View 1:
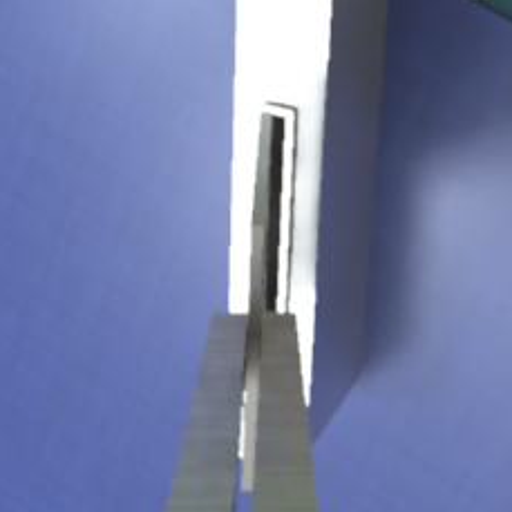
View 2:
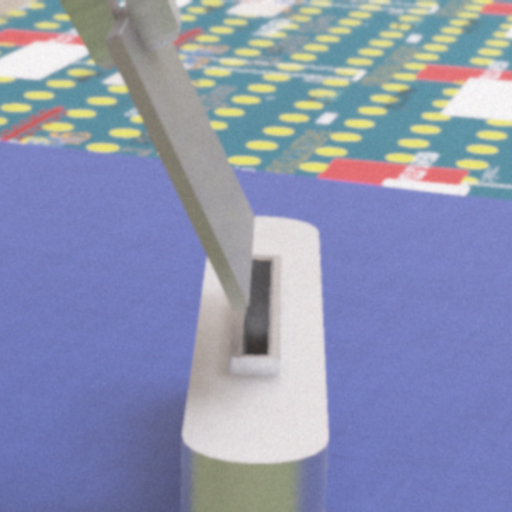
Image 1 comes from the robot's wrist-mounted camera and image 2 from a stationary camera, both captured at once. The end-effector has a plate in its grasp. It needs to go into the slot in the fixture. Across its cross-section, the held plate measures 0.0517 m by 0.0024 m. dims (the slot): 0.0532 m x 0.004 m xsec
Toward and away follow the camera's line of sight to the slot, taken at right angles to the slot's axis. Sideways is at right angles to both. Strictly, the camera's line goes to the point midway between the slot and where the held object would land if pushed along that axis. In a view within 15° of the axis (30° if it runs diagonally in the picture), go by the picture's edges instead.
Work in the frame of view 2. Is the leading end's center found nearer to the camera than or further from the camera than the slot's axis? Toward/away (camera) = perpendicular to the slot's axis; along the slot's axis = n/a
nearer
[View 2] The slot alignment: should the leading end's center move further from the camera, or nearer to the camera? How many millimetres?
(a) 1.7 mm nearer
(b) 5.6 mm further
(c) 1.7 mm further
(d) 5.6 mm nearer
b
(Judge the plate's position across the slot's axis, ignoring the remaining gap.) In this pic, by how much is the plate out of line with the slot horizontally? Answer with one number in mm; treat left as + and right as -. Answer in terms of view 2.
+2.0 mm
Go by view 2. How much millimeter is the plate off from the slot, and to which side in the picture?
2.0 mm to the left
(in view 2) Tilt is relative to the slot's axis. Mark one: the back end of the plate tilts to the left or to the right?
left
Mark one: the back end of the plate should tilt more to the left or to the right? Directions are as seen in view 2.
right
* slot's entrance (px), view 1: [270, 232]
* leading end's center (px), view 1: [261, 228]
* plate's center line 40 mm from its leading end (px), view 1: [253, 351]
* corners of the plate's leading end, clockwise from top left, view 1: [259, 110], [272, 110], [263, 337], [252, 337]
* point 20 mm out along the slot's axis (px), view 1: [222, 278]
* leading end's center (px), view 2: [245, 262]
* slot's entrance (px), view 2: [257, 301]
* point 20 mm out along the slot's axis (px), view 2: [260, 181]
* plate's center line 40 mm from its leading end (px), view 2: [135, 29]
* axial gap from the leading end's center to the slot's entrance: 8.2 mm
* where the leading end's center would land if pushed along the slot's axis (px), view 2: [244, 311]
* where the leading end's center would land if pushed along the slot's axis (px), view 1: [280, 210]
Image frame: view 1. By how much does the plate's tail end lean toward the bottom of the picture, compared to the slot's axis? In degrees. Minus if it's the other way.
20.5
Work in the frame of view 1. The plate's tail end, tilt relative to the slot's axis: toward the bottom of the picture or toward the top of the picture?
down
